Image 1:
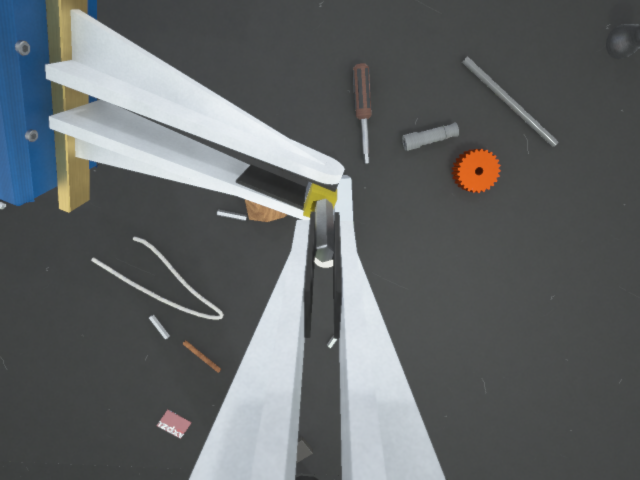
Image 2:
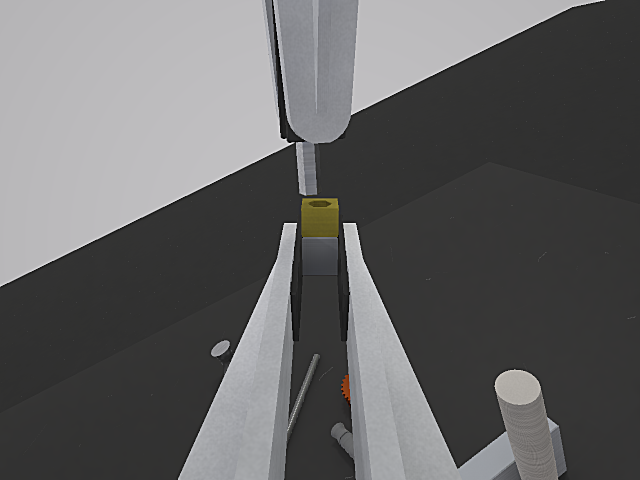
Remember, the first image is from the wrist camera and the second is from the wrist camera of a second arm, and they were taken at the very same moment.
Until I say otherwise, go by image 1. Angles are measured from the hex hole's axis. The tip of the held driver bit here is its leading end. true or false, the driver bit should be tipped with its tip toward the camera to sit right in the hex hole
true

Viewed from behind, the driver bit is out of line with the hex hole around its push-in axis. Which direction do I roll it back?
Clockwise

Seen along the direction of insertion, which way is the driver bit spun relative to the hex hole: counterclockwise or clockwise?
It's spun counterclockwise.

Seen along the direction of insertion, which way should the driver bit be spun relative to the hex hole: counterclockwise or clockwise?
It should be spun clockwise.

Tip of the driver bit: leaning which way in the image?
Left

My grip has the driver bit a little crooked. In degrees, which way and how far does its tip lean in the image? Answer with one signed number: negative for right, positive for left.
2°

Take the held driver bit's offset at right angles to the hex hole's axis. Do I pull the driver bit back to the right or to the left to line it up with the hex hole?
left

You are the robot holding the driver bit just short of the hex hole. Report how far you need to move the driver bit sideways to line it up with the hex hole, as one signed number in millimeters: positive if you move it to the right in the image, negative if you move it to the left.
-1.5 mm

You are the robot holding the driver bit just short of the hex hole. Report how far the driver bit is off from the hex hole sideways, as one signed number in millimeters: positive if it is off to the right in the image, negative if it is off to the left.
+1.5 mm

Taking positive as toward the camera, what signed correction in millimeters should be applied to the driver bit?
-2.7 mm
